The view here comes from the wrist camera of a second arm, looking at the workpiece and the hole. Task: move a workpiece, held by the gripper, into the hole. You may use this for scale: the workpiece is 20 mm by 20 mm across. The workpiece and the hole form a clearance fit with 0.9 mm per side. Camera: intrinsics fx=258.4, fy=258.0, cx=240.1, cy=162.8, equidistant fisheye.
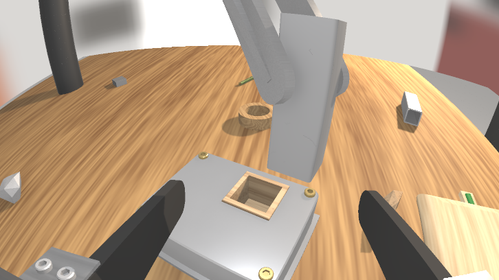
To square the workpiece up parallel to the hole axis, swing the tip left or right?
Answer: Right
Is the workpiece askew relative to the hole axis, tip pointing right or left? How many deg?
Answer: 2° left
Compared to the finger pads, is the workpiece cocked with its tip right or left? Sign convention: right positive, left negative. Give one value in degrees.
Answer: 0
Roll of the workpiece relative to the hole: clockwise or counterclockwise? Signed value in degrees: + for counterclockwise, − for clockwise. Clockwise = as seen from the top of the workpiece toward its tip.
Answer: -1
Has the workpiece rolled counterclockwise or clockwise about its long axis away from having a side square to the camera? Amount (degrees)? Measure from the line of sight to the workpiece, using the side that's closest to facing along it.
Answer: 15° clockwise
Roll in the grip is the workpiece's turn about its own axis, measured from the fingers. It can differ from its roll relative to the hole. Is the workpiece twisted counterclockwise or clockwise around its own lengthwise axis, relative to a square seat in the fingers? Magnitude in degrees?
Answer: 29° counterclockwise
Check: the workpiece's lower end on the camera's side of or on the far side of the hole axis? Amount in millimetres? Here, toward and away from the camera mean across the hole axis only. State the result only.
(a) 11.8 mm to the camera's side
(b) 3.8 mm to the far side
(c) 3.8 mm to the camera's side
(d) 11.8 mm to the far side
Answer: a
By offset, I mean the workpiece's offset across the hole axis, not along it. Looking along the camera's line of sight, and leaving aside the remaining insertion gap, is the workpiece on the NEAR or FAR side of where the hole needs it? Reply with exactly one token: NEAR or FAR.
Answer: NEAR
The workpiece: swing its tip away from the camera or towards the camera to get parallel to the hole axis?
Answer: Away
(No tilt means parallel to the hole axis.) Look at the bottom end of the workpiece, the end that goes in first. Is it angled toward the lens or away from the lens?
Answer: toward
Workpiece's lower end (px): (295, 164)
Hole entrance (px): (256, 192)
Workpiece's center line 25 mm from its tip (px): (304, 111)
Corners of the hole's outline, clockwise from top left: (248, 175), (282, 187), (266, 212), (229, 198)
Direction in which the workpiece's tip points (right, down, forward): [-0.04, 0.84, 0.54]
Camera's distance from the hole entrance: 14.4 cm
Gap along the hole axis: 31.1 mm
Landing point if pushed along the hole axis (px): (288, 211)
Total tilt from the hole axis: 7°
